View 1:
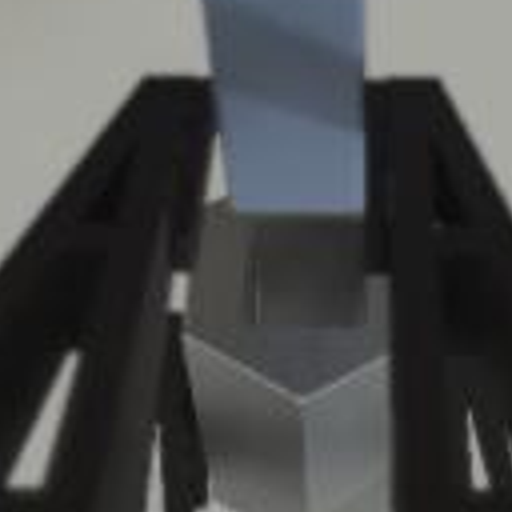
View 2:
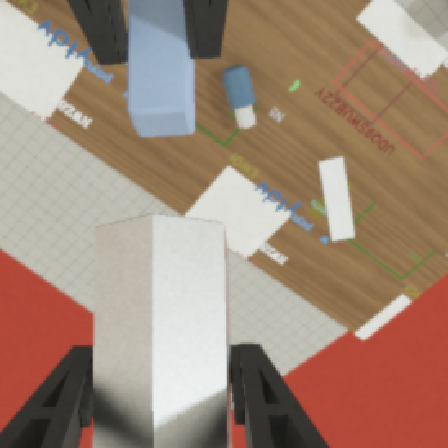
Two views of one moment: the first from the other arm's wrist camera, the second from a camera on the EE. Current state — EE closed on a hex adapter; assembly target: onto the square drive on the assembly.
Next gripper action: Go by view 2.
It's lined up and straight, so push it straight on.
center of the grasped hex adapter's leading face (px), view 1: [305, 272]
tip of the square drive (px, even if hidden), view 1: [298, 158]
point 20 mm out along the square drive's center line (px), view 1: [304, 256]
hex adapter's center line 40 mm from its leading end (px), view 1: [312, 416]
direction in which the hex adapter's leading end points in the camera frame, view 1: [0.01, -0.57, -0.82]
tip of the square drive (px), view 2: [162, 125]
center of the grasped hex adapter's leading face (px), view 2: [164, 234]
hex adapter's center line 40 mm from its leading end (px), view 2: [165, 428]
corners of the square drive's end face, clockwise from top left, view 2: [132, 115], [184, 112], [190, 134], [141, 137]
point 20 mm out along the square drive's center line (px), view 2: [163, 215]
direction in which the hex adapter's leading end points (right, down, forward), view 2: [-0.01, -0.99, 0.14]
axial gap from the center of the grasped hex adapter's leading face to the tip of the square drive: 24 mm
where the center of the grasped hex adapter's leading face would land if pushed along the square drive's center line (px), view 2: [162, 125]
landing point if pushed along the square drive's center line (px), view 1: [298, 157]
